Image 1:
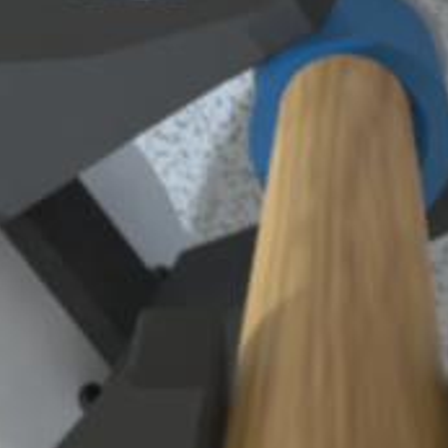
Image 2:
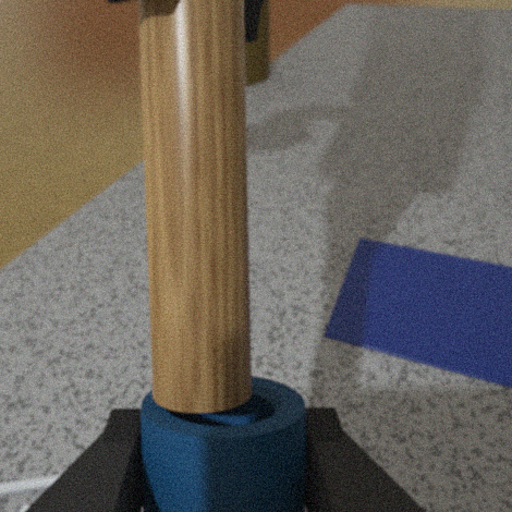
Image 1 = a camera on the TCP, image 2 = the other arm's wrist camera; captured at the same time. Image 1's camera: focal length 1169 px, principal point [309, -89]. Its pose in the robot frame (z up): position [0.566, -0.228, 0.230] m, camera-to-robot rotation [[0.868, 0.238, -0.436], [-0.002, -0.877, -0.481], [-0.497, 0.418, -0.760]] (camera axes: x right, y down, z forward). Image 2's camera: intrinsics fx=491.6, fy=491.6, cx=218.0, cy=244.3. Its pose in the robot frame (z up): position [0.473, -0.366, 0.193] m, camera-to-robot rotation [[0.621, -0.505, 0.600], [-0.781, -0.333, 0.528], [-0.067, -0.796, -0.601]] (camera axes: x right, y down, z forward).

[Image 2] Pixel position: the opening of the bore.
[223, 400]
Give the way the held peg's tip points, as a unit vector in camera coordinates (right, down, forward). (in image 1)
[0.03, -0.18, 0.98]
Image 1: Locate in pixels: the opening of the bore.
[352, 139]
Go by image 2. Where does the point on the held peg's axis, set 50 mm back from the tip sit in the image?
[194, 101]
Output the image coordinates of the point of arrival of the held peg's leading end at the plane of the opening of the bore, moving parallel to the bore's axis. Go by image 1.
[344, 114]
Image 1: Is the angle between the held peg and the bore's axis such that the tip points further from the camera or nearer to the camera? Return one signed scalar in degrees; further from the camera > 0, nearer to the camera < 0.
1
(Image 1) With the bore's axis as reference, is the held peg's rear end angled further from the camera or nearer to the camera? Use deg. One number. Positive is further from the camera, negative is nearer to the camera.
-1
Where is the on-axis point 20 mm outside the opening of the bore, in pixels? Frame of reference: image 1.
[356, 205]
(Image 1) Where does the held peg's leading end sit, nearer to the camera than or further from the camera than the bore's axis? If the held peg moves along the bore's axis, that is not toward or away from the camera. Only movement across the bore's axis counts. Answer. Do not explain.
nearer
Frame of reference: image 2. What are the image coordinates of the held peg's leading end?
[202, 392]
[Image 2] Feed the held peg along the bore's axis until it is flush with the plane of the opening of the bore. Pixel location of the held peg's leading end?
[202, 398]
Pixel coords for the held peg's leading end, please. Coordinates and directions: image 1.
[344, 117]
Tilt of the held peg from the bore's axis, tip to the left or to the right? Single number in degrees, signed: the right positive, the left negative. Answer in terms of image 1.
1
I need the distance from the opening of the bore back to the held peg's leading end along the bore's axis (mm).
1.1 mm
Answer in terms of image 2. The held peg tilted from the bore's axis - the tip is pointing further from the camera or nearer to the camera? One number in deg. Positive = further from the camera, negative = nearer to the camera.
0
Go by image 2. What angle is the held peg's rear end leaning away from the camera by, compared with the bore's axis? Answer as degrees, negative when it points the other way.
0
